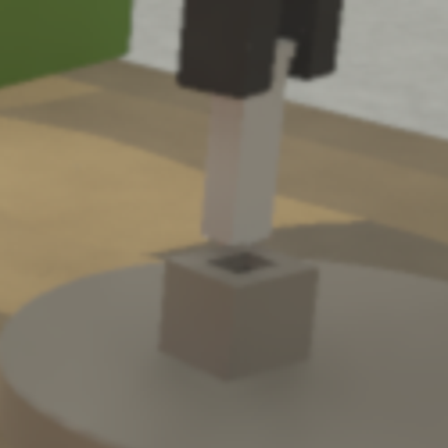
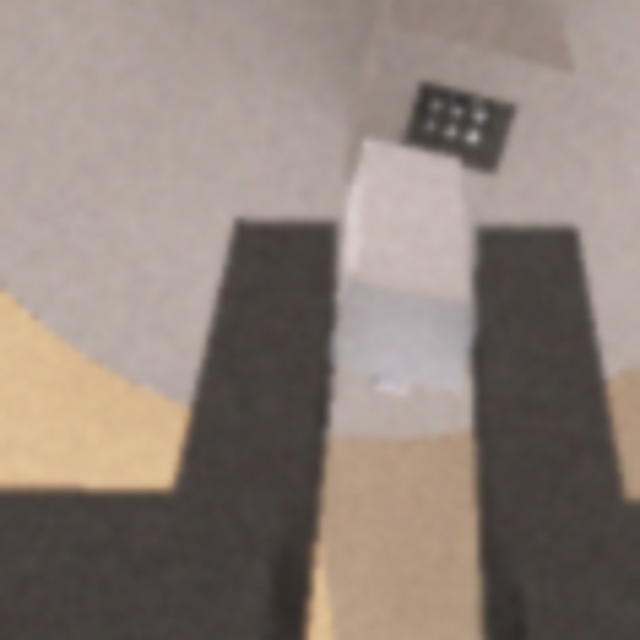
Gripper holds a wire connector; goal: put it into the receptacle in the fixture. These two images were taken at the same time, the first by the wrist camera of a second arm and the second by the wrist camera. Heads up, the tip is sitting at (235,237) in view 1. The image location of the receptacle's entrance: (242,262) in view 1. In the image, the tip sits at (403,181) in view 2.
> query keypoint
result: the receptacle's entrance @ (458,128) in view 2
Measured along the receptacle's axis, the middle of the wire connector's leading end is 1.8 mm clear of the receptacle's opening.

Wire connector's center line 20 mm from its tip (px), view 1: (247,108)
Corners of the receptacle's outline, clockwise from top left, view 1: (204,261), (247,251), (280,264), (236,274)
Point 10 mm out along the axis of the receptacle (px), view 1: (248,198)
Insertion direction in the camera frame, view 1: [-0.03, 0.91, 0.40]
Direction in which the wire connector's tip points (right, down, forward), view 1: [-0.03, 0.91, 0.40]
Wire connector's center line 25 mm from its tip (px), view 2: (403,307)
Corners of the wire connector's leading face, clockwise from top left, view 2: (365,137), (459,158), (441,225), (348,204)
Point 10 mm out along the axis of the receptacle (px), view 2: (461,171)
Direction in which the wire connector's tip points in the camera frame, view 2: [-0.02, -0.27, 0.96]
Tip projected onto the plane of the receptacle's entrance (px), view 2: (403,173)
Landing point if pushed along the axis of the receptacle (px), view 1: (234,249)
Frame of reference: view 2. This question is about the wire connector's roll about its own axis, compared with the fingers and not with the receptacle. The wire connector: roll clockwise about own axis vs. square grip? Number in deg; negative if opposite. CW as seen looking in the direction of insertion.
12
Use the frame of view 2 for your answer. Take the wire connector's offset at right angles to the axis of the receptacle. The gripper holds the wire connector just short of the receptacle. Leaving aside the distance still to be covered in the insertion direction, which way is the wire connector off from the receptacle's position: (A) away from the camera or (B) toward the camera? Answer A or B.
A
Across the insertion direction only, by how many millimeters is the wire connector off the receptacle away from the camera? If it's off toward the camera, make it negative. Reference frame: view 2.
+4 mm
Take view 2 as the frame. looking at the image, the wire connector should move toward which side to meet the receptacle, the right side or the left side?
the right side
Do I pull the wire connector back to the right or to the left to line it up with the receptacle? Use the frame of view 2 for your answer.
right
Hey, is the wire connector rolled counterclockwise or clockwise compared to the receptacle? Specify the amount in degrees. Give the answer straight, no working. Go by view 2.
Counterclockwise, 2°
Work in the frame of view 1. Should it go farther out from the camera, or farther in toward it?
Farther in toward the camera, 6 mm.
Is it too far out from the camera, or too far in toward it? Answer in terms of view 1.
Too far out from the camera, 6 mm.
